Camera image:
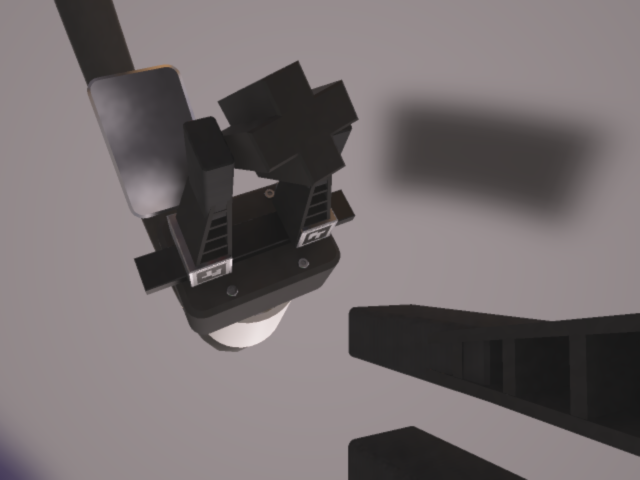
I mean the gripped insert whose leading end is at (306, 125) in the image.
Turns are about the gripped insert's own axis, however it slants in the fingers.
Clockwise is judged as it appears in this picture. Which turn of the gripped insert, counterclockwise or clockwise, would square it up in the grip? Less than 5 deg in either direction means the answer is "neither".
Clockwise
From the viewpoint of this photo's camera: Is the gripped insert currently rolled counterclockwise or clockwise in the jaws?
Counterclockwise
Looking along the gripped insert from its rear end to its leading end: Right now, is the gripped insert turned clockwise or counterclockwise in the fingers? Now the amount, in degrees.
Clockwise, 13 deg
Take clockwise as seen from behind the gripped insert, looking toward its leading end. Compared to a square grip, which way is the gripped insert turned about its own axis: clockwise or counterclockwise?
Clockwise
